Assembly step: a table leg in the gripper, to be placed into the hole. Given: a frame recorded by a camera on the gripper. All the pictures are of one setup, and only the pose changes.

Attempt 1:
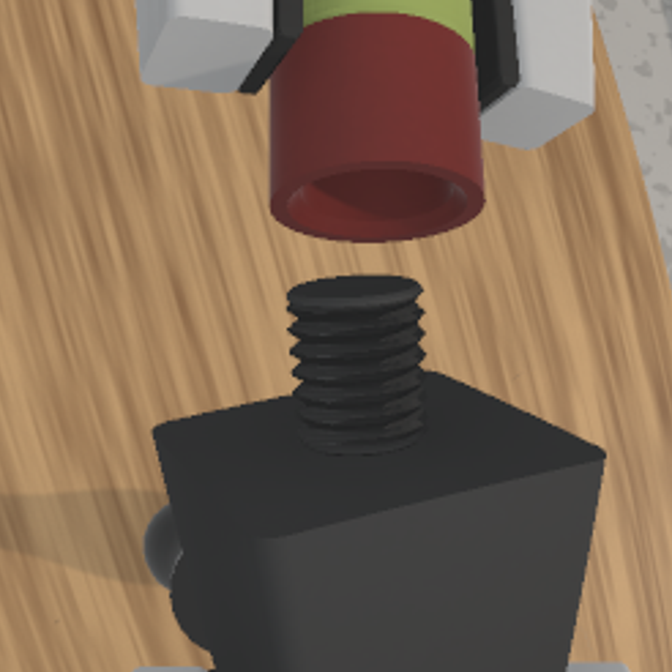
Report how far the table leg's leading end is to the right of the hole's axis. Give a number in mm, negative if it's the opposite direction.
-1.9
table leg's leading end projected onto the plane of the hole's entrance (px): [351, 198]
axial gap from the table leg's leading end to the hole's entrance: 6.9 mm

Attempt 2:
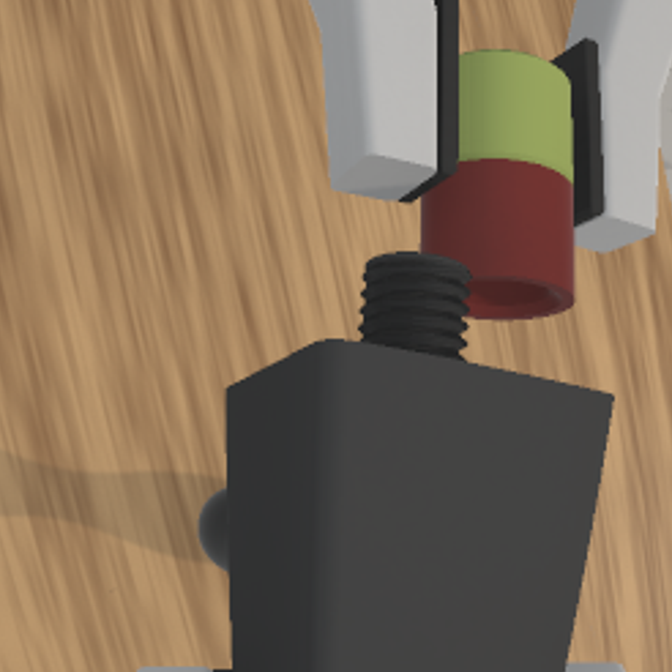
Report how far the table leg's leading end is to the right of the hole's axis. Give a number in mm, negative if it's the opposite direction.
-7.6
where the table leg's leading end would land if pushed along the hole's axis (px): [417, 260]
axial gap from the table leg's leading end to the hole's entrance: 0.7 mm

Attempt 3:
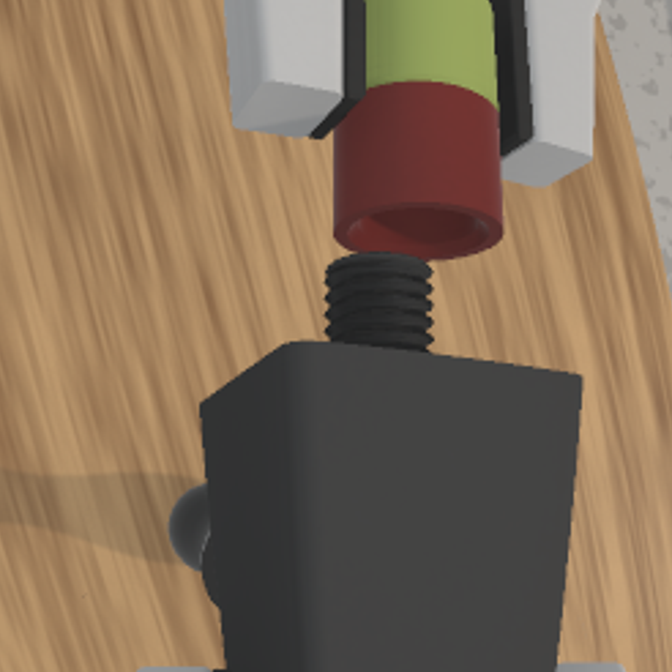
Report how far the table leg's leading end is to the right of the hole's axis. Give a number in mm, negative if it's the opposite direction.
-3.7
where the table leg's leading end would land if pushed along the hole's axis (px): [378, 228]
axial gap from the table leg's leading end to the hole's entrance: 4.0 mm

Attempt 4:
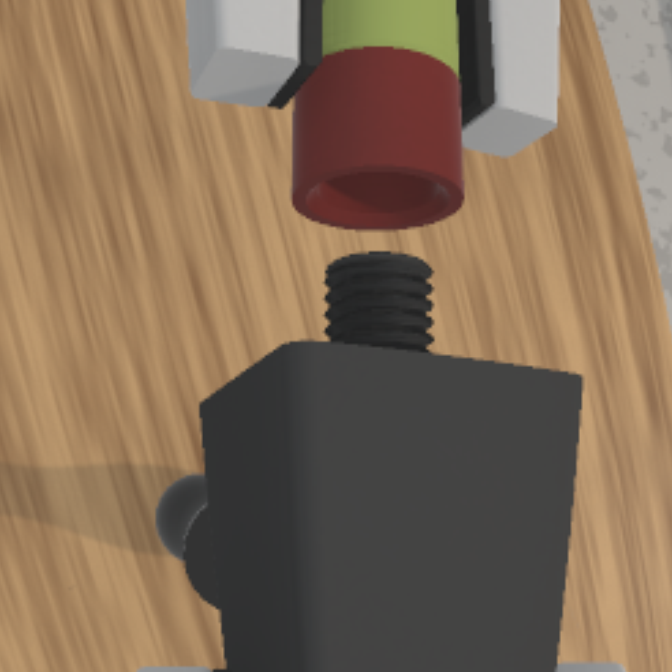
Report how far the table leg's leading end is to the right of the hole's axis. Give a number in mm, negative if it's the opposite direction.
0.0
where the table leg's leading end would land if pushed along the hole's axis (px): [377, 200]
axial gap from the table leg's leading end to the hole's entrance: 6.9 mm

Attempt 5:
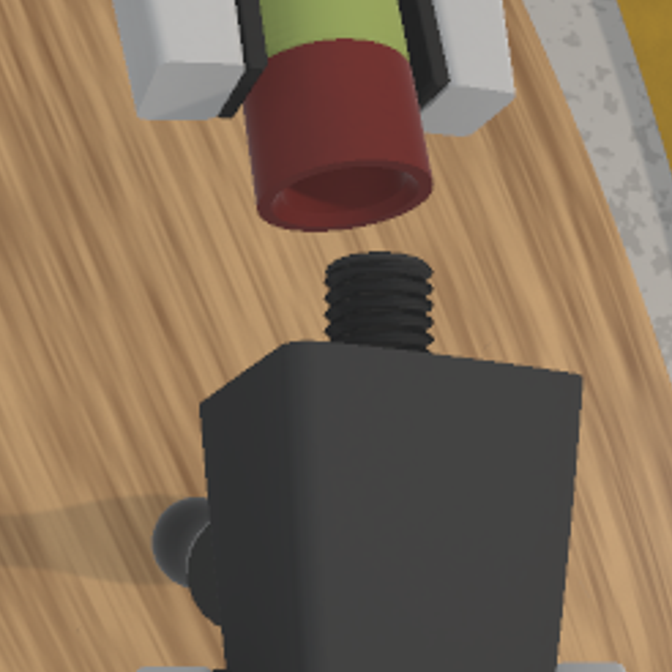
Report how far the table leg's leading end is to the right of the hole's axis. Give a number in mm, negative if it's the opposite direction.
+1.9
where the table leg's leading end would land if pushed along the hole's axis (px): [368, 207]
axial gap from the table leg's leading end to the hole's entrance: 6.3 mm

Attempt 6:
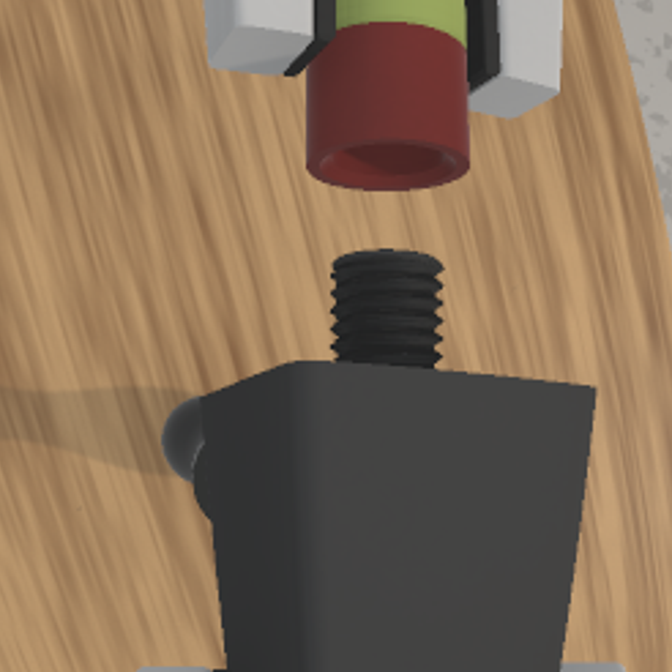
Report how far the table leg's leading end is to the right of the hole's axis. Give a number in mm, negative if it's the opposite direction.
-0.2
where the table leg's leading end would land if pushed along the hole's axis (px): [385, 137]
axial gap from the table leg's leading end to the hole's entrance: 12.0 mm

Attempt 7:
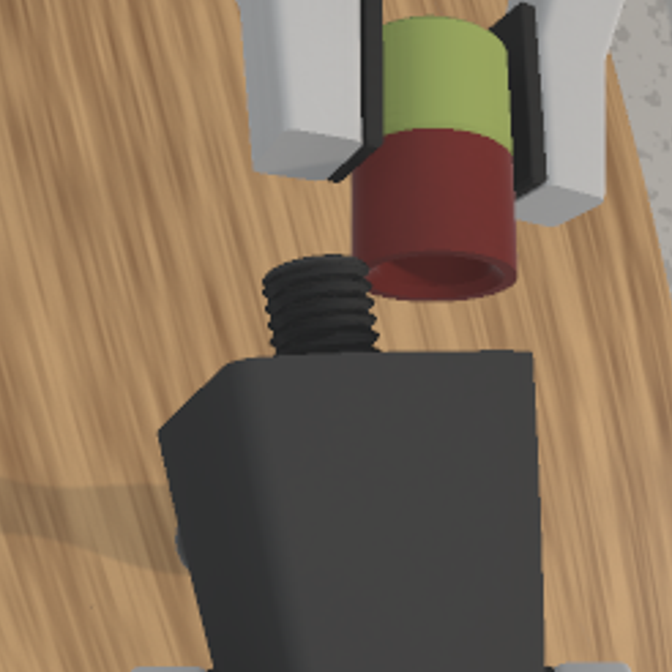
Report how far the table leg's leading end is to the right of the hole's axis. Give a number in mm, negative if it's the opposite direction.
-11.1
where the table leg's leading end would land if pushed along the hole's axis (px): [314, 261]
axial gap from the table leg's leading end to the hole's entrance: 1.0 mm

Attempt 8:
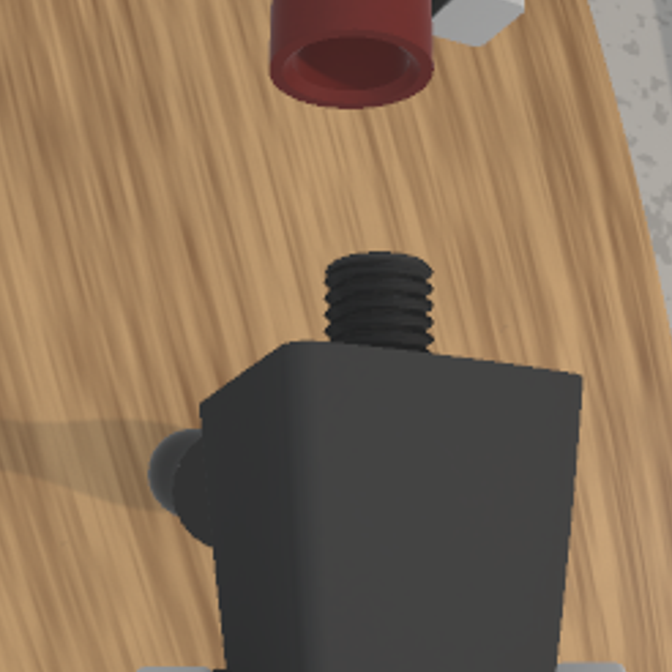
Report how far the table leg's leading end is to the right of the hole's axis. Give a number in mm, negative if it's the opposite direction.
+2.4
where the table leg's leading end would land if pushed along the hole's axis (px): [376, 71]
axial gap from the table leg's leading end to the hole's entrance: 21.4 mm
